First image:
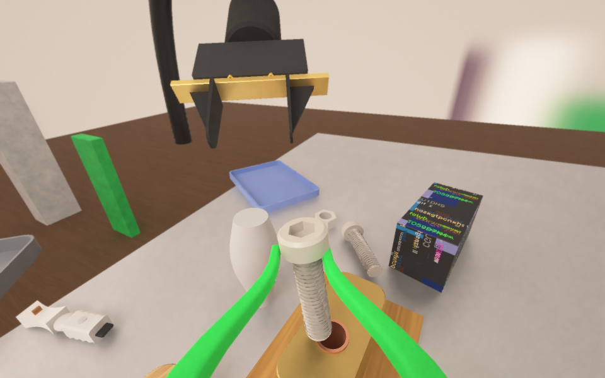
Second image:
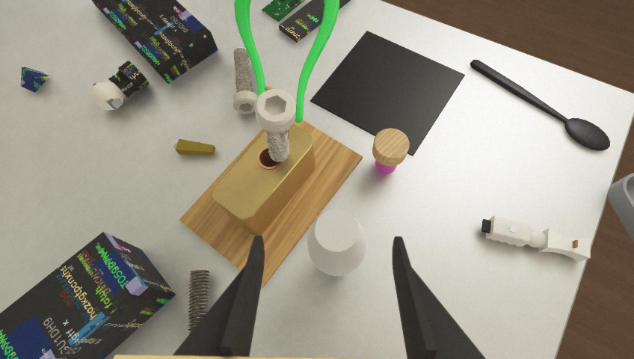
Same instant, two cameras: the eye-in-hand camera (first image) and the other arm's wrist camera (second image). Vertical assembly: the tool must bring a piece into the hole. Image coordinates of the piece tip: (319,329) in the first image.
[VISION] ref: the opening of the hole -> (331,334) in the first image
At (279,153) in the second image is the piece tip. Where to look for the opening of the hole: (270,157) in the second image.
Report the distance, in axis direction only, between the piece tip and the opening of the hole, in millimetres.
6 mm

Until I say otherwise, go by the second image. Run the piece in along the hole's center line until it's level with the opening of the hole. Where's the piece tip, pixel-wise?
(280,156)

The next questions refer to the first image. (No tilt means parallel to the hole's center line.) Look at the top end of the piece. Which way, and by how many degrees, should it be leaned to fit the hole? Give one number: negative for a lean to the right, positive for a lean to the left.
-7.7°

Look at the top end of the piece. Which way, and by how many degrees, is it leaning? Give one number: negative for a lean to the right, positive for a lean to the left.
+7.7°

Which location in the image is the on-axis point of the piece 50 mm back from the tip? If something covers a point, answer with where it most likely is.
(307,263)

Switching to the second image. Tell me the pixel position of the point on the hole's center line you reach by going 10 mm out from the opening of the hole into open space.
(268,151)

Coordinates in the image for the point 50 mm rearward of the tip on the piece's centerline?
(276,122)

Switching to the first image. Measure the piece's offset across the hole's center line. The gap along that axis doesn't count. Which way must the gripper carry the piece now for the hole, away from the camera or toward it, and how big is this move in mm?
Away from the camera, 2 mm.

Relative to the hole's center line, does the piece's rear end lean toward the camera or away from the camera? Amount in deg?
away, 3.3°

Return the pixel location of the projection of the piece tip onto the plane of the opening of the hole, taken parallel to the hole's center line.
(318,335)

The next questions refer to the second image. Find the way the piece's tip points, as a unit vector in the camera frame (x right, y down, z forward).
[-0.07, 0.33, 0.94]

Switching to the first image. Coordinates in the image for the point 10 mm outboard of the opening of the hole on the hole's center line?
(332,324)
